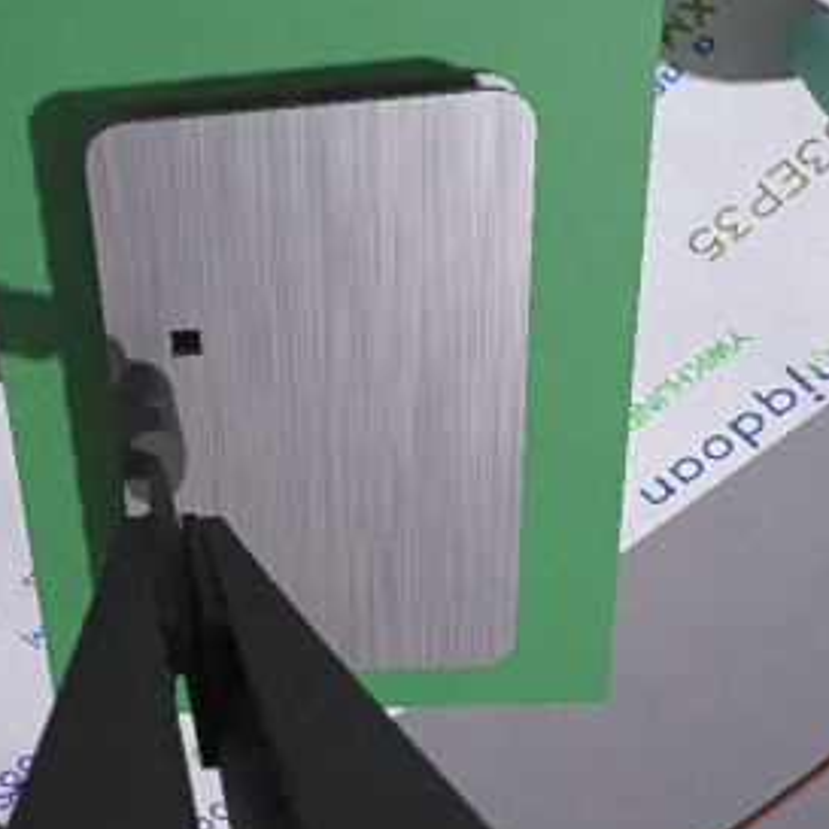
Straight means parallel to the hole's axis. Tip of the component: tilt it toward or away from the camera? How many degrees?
Toward, 2°
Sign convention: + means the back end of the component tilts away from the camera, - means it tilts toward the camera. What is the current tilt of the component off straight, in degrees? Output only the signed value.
-2
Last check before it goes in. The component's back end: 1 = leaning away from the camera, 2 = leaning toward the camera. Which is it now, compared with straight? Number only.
2
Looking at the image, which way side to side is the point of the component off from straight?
Left
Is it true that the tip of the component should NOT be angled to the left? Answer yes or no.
yes
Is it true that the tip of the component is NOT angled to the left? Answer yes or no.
no
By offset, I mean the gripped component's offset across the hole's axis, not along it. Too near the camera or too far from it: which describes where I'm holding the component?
Too far from it.
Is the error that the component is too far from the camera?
Yes
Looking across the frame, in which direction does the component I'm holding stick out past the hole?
To the left.
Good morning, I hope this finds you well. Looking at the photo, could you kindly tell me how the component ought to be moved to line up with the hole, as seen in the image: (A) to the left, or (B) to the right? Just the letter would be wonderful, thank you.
B
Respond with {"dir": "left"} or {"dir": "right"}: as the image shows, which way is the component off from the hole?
{"dir": "left"}
